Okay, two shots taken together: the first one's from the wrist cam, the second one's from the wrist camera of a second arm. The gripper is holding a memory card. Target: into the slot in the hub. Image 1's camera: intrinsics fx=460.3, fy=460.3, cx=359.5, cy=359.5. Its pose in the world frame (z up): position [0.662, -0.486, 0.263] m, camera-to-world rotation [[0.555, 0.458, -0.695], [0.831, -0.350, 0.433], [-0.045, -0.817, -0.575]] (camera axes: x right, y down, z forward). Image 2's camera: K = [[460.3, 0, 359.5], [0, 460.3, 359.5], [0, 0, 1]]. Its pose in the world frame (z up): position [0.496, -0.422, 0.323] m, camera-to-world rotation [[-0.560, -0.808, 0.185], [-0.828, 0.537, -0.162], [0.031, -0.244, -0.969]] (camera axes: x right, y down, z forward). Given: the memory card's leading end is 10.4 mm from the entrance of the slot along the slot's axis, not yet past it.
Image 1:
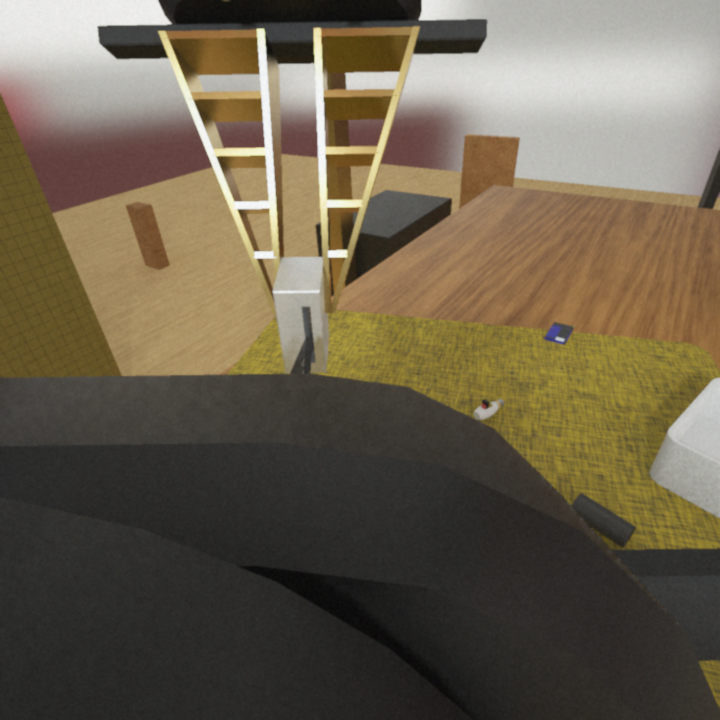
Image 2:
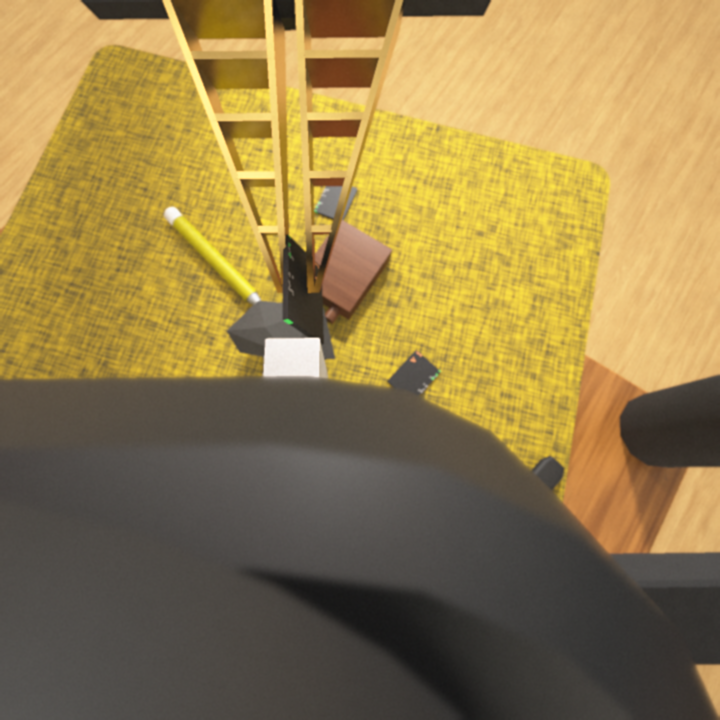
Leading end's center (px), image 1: (297, 362)
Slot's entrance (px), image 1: (308, 336)
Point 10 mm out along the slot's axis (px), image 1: (306, 354)
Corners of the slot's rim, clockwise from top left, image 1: (301, 306), (310, 306), (315, 363), (307, 363)
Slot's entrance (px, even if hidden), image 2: (292, 358)
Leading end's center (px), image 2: (304, 332)
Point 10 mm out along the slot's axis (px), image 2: (293, 330)
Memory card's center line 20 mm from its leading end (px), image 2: (304, 281)
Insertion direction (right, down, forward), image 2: [0.01, 0.95, -0.33]
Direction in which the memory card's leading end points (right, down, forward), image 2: [0.05, 0.93, -0.35]
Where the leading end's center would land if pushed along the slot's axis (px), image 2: (303, 362)
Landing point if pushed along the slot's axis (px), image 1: (300, 343)

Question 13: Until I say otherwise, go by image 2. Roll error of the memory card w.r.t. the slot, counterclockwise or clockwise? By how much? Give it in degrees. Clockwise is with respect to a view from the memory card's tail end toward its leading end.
24 degrees clockwise

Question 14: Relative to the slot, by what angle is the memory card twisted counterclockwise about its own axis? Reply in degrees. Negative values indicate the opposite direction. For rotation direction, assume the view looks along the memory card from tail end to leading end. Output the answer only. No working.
-24

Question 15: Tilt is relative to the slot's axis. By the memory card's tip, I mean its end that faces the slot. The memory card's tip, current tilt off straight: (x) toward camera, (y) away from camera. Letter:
x

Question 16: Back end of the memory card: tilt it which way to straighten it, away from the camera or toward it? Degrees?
Toward the camera, 2°

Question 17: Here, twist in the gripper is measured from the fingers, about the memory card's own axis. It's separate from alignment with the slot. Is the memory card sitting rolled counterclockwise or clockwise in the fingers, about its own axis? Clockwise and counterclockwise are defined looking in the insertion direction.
Clockwise

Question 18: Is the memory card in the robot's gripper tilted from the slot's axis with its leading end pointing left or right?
Right

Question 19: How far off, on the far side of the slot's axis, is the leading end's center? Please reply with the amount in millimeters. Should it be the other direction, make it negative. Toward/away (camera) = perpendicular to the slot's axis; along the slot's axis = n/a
+3
